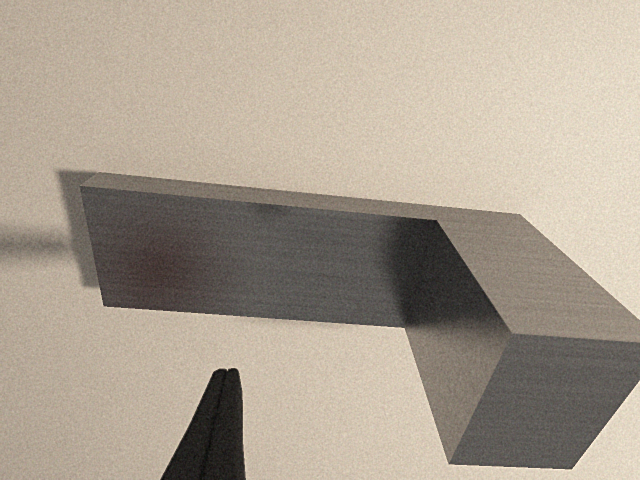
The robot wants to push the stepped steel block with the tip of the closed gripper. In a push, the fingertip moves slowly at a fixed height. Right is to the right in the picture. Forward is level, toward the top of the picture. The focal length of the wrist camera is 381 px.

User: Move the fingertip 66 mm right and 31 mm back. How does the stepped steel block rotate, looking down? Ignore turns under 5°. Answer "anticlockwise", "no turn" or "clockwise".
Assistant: anticlockwise

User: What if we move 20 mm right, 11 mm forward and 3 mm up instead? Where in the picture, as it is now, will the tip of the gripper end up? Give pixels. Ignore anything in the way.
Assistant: (317, 351)

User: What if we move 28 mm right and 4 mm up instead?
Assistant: (352, 391)
